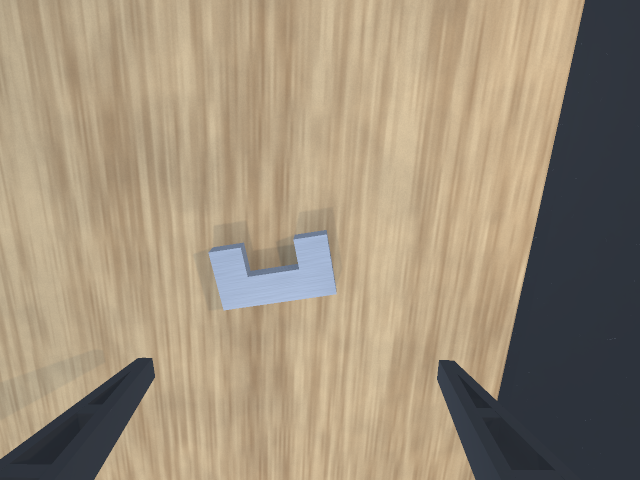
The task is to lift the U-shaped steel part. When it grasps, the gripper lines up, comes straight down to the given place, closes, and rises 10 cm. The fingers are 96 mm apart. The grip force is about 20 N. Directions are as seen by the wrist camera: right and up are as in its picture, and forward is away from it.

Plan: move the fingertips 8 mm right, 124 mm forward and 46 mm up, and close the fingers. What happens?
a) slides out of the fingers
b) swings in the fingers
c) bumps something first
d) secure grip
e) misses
d

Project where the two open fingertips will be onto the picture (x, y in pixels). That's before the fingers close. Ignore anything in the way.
(246, 235) and (392, 236)

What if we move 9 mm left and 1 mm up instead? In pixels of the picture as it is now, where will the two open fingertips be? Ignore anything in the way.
(126, 365) and (410, 367)

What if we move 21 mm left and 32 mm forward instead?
(135, 342) and (363, 344)

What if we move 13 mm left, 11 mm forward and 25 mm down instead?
(132, 426) and (393, 429)

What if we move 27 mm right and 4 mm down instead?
(233, 378) and (518, 380)
